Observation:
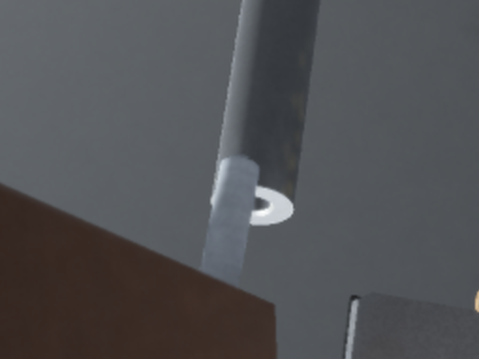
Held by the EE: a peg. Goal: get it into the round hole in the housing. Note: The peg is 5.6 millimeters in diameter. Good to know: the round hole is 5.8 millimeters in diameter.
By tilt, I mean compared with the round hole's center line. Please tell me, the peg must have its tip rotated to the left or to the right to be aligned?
To the left.

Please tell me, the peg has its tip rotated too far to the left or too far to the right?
Too far to the right.

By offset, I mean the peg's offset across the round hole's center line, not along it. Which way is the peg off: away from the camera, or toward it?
toward

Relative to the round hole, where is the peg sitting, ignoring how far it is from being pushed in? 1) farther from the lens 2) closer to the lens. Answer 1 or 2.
2

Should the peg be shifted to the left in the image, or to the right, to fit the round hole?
It should be shifted to the right.
